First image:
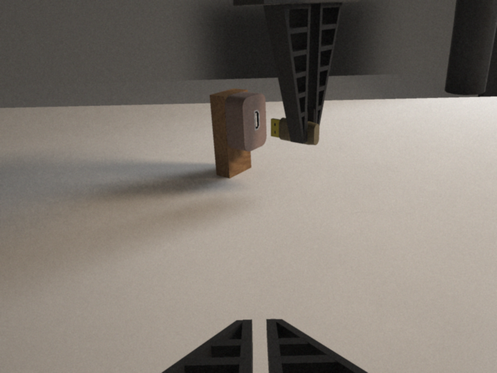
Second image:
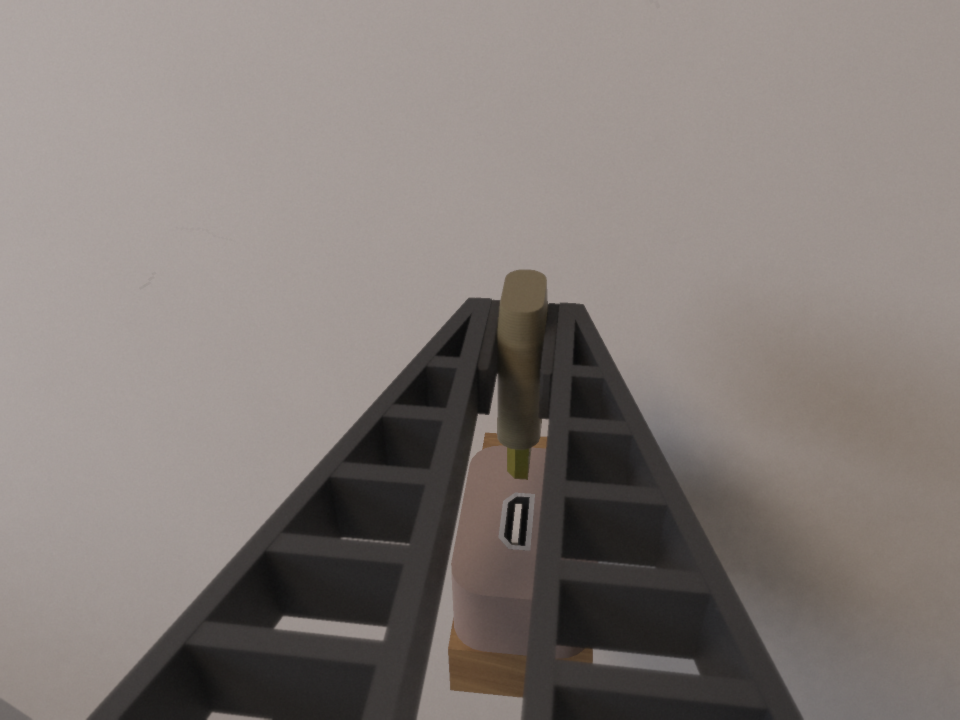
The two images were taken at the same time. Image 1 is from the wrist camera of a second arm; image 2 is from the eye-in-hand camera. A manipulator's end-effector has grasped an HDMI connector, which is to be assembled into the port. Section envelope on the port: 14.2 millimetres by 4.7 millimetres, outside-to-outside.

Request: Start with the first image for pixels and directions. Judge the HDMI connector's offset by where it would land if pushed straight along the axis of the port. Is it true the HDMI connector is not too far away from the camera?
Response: No
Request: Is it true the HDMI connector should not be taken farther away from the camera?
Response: Yes
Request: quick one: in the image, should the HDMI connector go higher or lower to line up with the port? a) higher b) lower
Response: a
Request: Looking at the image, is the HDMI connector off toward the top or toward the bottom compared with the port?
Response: It's off toward the bottom of the image.
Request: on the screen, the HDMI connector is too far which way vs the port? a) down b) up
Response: a
